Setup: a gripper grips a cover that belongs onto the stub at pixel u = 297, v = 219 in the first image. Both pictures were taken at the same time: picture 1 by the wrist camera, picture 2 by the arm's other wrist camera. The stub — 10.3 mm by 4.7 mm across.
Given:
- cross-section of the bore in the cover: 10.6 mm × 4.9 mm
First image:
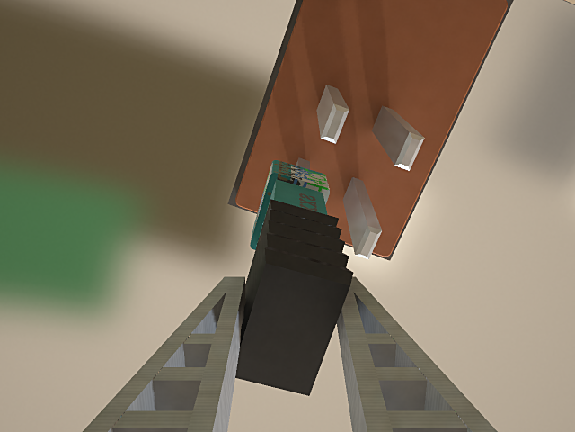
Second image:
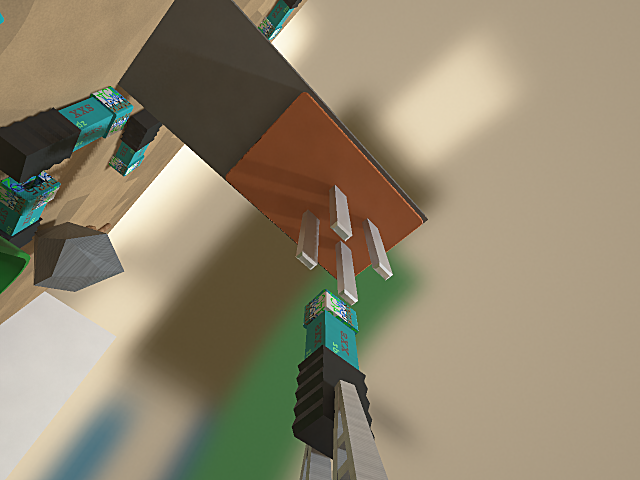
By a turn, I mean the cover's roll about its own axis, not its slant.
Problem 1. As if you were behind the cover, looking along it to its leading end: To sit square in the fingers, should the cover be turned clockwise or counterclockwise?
counterclockwise
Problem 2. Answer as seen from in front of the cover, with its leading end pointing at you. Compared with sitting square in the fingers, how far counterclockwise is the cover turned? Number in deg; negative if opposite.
16
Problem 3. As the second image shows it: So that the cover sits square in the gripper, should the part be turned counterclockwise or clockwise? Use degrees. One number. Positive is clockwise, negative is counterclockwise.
-16
